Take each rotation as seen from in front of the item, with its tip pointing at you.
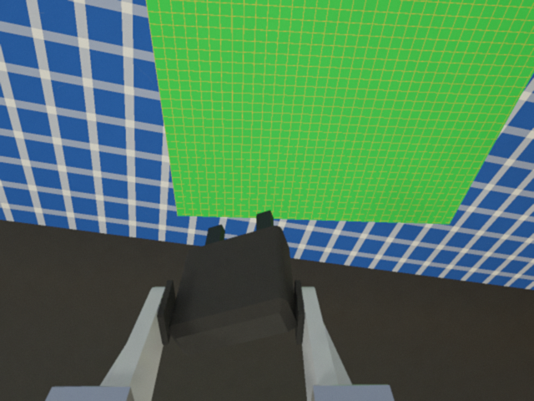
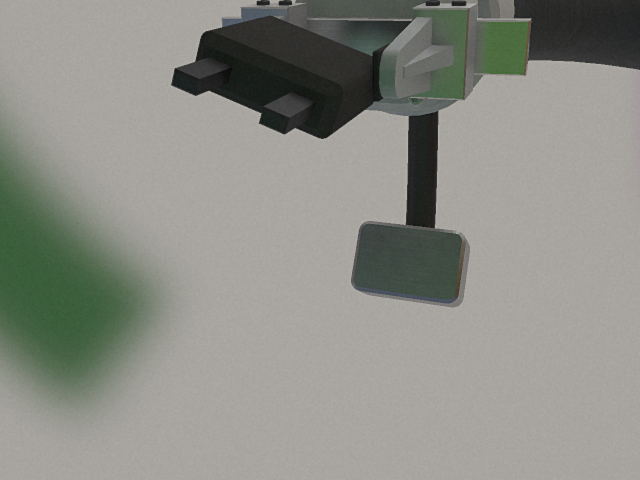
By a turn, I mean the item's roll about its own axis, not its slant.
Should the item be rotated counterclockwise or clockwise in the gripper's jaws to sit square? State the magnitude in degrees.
Counterclockwise, 19°
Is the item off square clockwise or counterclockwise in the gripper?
Clockwise
